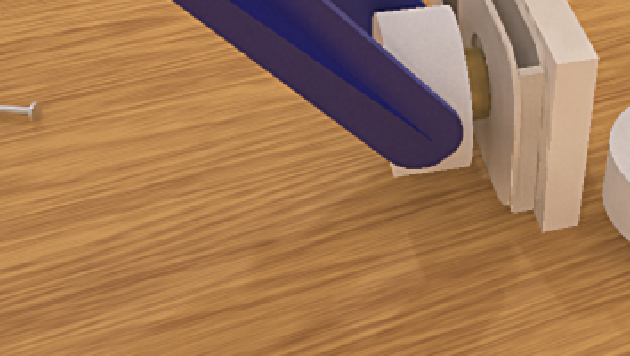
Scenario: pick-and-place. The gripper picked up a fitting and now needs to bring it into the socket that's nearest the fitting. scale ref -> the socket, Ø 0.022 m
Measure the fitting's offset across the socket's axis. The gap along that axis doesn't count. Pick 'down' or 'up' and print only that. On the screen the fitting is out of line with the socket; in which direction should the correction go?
up
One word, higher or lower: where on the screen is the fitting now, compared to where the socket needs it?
lower
